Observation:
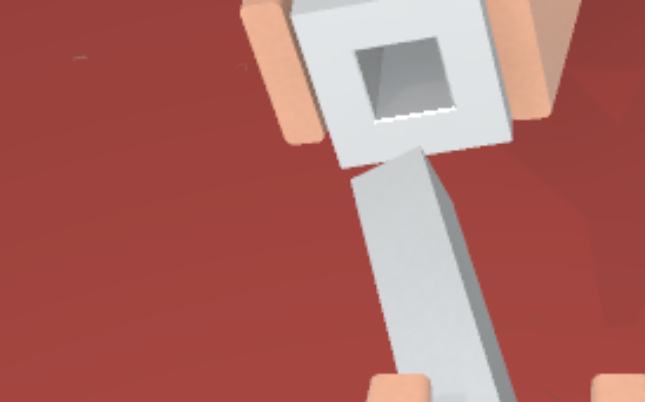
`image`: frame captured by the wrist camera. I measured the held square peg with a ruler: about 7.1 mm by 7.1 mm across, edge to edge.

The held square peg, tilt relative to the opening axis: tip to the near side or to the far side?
far side
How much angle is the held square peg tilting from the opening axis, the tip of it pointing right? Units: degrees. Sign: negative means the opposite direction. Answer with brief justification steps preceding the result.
Tip at (401, 189)
20 mm back along its center line: (439, 321)
If it were straight, that would be at (390, 333)
The difference has a component of 48.1 px right
At about 11.94 px/mm, that's 48.1 / 11.94 = 4.0 mm
Its tail end leans asin(4.0 / 20) = 12° that way, so its tip points left
Final answer: -12
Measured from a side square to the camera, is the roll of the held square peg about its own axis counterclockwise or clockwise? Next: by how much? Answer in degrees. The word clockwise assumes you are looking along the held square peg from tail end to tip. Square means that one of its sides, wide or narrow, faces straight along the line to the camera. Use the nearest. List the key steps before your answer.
Across its tip, its midline runs from (367, 206) to (435, 172)
Square to the camera, that would run from (364, 200) to (438, 179)
So it's rolled about 13° counterclockwise
Final answer: 13° counterclockwise
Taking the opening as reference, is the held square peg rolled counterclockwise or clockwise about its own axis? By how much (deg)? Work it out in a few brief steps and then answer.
Across its tip, its midline runs from (367, 206) to (435, 172)
Matched to the opening, that would run from (364, 200) to (438, 178)
So it's rolled about 12° counterclockwise
Final answer: 12° counterclockwise
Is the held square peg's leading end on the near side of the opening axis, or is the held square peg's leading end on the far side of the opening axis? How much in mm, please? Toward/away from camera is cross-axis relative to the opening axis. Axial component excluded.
1.5 mm to the far side
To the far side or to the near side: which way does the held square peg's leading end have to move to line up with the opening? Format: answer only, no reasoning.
near side
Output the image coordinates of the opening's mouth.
(405, 80)
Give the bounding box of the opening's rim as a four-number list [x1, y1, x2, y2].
[354, 38, 454, 121]
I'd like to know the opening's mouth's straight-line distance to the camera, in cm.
16.0 cm
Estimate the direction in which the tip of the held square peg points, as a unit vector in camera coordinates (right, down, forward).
[-0.21, -0.68, 0.71]
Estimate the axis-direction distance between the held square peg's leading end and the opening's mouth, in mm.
15.8
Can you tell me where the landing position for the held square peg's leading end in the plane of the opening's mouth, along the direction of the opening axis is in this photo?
(409, 94)
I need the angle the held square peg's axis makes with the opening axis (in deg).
12
